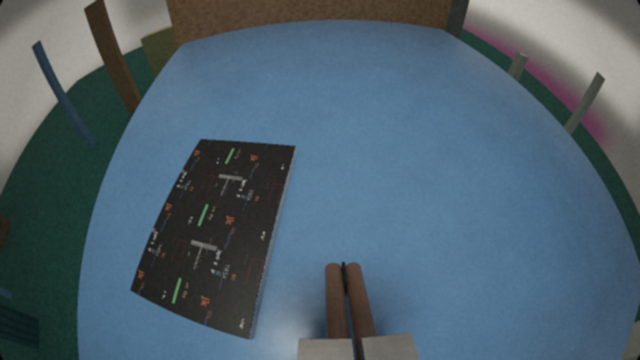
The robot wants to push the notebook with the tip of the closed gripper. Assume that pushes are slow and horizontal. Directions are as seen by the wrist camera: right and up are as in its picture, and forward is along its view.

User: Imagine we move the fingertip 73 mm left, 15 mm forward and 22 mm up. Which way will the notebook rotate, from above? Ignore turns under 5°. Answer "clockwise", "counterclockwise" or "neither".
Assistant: neither
